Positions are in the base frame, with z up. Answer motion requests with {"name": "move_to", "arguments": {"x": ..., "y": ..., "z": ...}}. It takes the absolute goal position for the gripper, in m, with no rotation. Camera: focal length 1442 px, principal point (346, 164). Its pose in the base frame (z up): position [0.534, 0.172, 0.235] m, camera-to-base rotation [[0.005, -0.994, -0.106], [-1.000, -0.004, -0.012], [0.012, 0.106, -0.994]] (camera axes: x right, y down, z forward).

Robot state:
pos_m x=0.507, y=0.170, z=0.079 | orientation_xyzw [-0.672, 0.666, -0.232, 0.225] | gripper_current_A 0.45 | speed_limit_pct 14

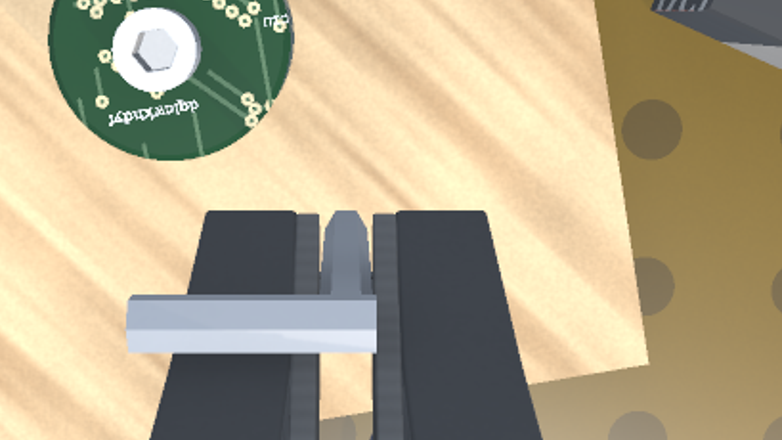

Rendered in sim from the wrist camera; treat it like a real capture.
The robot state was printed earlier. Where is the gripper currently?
x=0.507, y=0.170, z=0.079
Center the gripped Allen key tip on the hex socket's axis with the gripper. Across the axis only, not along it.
{"name": "move_to", "arguments": {"x": 0.531, "y": 0.196, "z": 0.079}}
